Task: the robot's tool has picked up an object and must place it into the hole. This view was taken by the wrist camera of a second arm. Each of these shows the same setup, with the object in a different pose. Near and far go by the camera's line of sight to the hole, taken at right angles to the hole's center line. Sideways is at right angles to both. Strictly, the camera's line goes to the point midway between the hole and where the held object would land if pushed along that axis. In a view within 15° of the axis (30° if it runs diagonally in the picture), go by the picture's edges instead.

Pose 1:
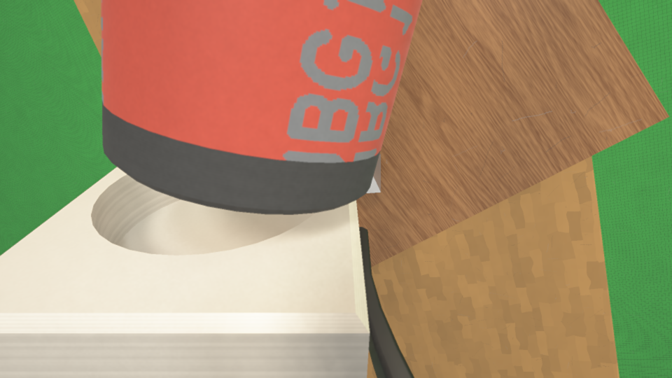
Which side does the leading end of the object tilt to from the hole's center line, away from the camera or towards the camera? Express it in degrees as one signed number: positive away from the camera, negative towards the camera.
-2.6
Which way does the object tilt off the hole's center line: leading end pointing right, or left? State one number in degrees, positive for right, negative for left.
-14.2
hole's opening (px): (220, 185)
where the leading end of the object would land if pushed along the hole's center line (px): (254, 199)
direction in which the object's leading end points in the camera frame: [-0.22, 0.91, 0.35]
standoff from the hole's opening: 12 mm

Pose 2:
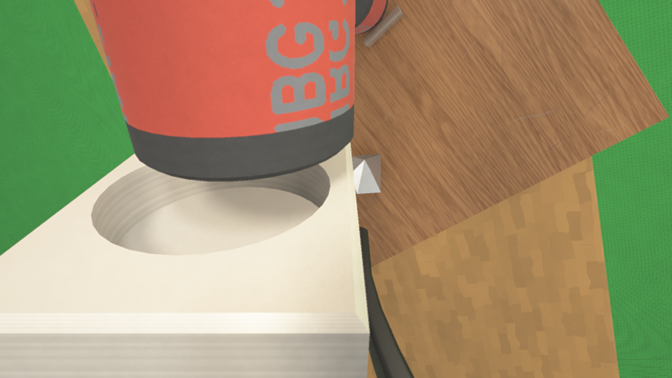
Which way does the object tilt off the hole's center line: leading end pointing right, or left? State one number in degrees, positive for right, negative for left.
+0.8
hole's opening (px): (220, 185)
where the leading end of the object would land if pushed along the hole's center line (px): (254, 169)
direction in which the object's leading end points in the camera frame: [0.01, 0.88, 0.47]
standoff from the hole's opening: 11 mm

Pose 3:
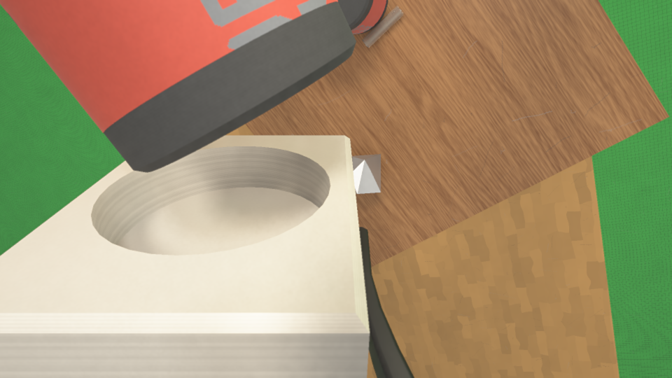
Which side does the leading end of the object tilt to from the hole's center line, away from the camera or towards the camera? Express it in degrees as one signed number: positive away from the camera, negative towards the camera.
-12.5
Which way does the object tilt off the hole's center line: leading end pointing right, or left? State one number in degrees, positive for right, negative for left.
+25.1
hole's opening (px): (220, 185)
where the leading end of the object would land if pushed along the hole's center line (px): (259, 186)
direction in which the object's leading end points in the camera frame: [0.46, 0.81, 0.35]
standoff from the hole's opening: 23 mm

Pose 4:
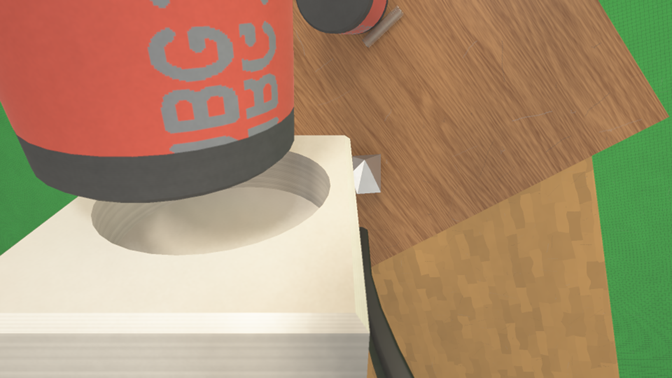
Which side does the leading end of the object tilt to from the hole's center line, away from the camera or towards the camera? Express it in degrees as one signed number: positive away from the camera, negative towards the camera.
+4.9
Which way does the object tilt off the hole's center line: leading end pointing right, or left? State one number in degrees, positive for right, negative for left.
-1.0
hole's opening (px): (220, 185)
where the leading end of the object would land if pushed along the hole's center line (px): (187, 186)
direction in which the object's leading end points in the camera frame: [-0.05, 0.85, 0.53]
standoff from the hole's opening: 14 mm

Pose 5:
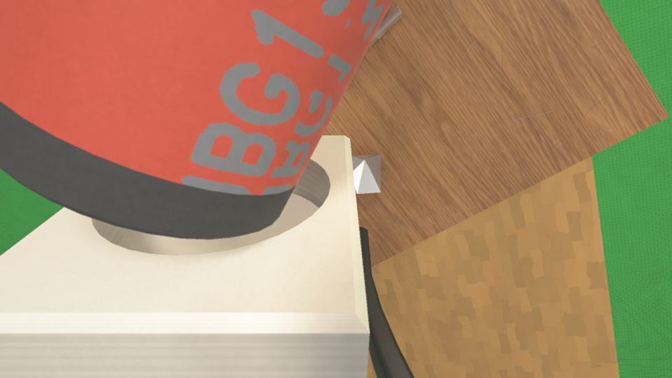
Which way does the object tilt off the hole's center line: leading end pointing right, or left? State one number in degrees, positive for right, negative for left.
-29.0
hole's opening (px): (220, 185)
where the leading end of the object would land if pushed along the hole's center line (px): (169, 214)
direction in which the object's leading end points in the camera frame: [-0.47, 0.84, 0.29]
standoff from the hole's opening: 15 mm
